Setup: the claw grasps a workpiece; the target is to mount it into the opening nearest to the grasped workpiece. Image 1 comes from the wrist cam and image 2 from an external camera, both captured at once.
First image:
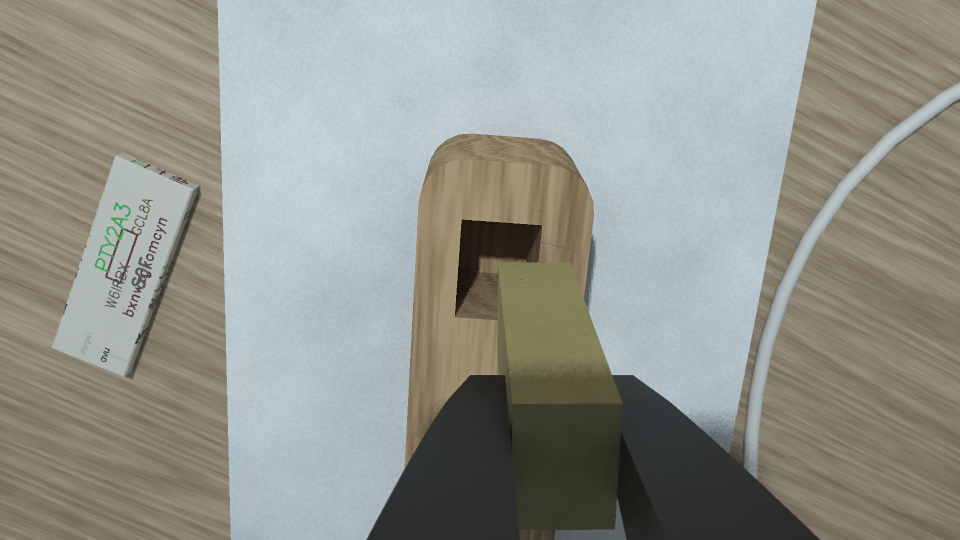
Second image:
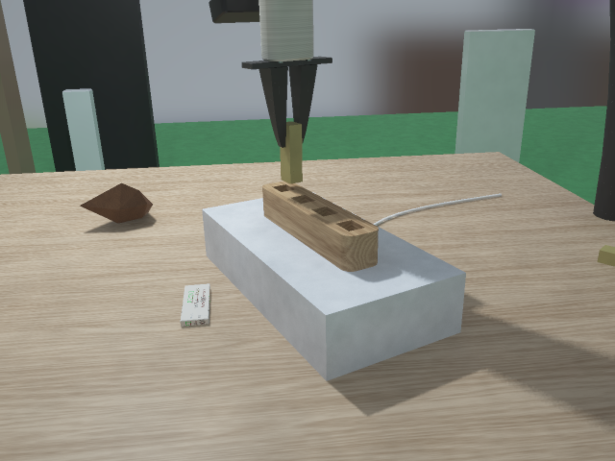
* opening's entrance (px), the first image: [497, 272]
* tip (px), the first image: [533, 308]
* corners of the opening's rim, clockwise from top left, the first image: [461, 219], [542, 225], [532, 322], [454, 317]
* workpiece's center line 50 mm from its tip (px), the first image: [555, 419]
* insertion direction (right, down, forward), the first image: [0.00, -0.32, 0.95]
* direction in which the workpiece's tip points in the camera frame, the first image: [-0.01, -0.32, 0.95]
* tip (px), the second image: [291, 180]
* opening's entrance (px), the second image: [283, 188]
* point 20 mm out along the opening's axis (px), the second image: [282, 171]
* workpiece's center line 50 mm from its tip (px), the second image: [290, 136]
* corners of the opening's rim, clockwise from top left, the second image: [271, 186], [286, 184], [295, 189], [281, 192]
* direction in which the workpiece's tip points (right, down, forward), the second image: [0.01, 0.93, 0.36]
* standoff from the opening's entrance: 8.7 mm
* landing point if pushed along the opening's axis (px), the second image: [291, 188]
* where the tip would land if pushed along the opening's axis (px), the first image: [530, 294]

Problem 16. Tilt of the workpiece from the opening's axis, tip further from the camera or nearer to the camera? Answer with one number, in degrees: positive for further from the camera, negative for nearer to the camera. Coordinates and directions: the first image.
-0.1

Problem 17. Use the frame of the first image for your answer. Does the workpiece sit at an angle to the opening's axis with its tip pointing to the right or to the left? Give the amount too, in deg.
left, 0.6°

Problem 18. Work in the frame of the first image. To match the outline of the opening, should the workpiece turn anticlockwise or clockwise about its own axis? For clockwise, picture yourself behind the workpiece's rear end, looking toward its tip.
clockwise

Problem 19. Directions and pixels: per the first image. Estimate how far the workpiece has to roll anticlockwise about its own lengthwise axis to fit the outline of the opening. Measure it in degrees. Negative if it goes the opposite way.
-4.3

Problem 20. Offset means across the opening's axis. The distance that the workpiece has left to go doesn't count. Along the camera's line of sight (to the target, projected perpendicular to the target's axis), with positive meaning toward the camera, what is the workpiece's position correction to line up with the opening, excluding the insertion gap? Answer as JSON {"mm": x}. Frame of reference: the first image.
{"mm": 6.3}

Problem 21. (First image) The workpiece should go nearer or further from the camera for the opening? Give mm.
Nearer, 6.3 mm.
